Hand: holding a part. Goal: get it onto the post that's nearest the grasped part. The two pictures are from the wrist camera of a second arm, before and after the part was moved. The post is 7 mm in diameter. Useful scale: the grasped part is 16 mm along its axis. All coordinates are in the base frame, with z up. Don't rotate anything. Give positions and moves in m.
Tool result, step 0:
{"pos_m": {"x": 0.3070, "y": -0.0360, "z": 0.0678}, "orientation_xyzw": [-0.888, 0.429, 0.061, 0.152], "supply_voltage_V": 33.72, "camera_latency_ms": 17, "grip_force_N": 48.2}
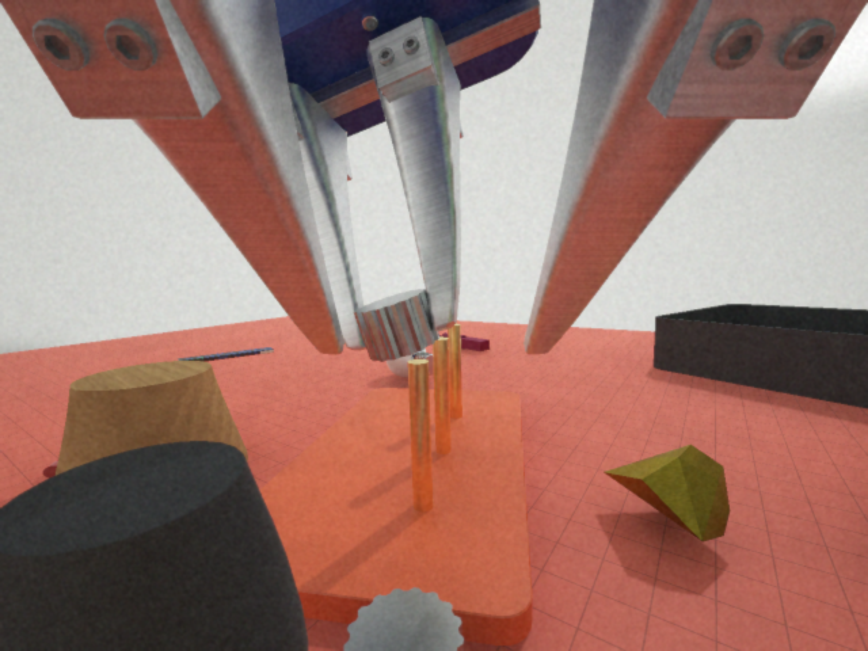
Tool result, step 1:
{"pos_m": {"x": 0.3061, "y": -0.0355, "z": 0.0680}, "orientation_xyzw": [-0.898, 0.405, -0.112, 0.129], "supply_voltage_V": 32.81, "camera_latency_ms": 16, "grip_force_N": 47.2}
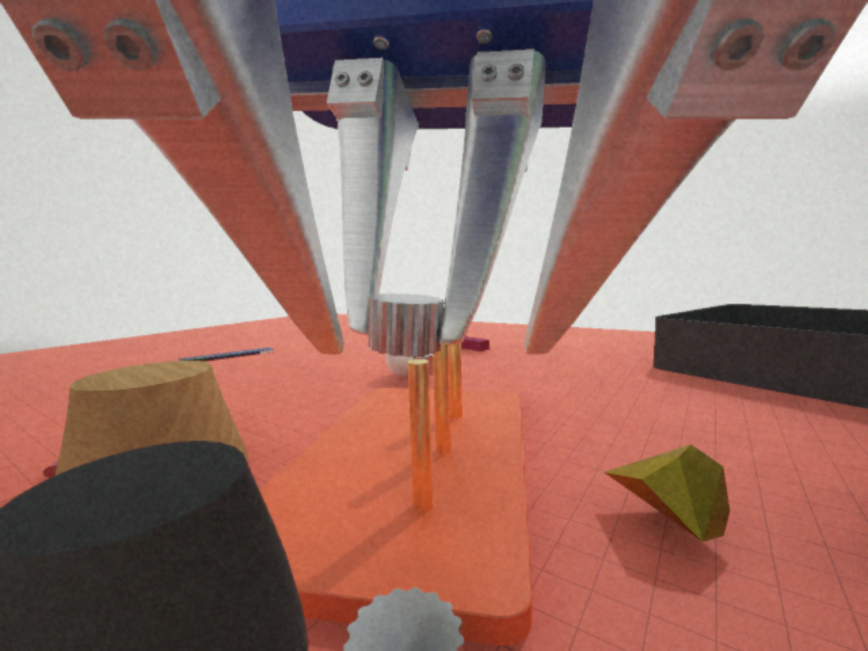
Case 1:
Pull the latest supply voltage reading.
32.81 V
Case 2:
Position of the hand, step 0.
{"x": 0.3070, "y": -0.0360, "z": 0.0678}
